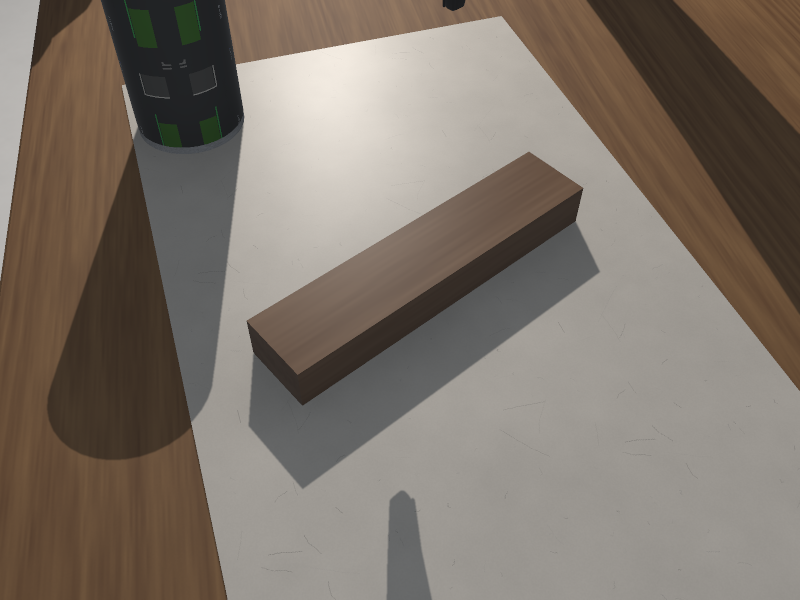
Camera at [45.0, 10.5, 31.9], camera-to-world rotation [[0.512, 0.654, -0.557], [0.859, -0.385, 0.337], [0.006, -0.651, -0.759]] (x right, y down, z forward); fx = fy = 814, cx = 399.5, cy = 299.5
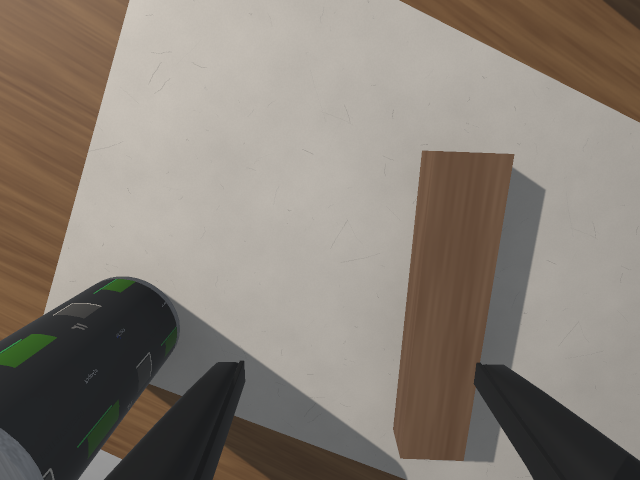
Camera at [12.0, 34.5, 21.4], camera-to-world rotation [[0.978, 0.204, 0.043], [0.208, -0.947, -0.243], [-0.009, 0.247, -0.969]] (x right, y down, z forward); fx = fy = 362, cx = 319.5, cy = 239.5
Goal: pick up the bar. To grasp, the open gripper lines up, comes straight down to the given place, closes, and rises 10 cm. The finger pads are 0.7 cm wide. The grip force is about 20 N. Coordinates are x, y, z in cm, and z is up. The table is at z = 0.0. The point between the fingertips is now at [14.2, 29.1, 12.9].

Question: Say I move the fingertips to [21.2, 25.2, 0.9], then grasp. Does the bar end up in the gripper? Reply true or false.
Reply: true

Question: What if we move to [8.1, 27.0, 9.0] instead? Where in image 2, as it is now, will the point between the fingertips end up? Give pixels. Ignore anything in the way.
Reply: [177, 327]

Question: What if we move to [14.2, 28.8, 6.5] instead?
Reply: [343, 289]

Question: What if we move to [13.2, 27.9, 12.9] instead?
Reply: [313, 401]

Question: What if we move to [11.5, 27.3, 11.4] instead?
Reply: [257, 375]
